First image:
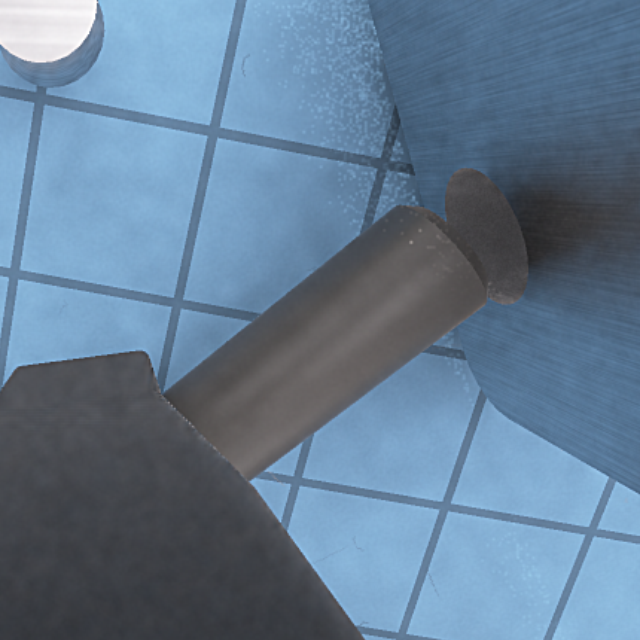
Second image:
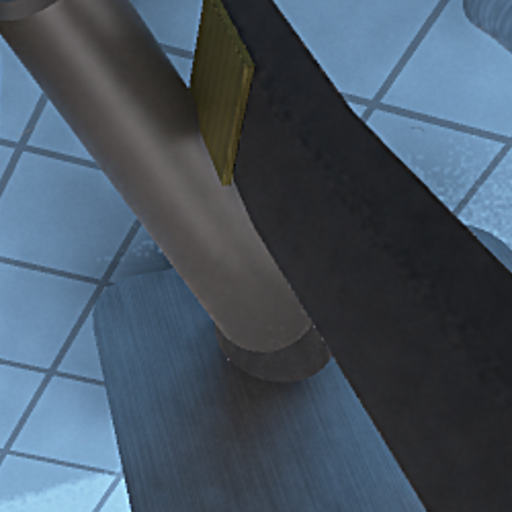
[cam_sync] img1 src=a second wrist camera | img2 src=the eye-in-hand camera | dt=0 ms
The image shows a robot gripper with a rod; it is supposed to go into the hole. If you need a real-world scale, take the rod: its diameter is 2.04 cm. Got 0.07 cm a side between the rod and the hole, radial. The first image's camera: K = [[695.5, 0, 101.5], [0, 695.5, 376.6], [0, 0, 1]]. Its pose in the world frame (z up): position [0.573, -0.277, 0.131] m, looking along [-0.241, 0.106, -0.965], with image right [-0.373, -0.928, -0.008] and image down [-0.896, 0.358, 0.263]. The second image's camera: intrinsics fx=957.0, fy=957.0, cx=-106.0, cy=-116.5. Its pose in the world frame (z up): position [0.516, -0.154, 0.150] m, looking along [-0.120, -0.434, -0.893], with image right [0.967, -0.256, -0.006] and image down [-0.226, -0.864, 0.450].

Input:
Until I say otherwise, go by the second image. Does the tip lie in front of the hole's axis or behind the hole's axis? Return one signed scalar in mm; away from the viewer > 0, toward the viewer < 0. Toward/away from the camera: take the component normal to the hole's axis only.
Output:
1
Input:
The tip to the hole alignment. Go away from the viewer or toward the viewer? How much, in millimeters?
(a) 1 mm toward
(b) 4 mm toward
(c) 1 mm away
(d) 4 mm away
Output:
a
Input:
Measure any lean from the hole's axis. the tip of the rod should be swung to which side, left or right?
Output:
left
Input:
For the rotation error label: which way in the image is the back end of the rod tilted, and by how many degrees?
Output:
Left, 19°
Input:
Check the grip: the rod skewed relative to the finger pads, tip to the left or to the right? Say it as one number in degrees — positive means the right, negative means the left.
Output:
33
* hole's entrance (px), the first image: [483, 237]
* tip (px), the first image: [448, 247]
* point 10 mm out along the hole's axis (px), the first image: [419, 262]
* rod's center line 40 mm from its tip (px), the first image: [243, 407]
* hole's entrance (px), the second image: [273, 329]
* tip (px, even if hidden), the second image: [269, 307]
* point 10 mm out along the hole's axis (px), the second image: [269, 294]
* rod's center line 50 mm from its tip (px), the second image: [150, 137]
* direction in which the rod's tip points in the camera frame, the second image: [0.56, 0.75, 0.36]
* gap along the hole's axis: 5 mm
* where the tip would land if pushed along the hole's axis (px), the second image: [271, 323]
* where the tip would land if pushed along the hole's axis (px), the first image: [478, 236]
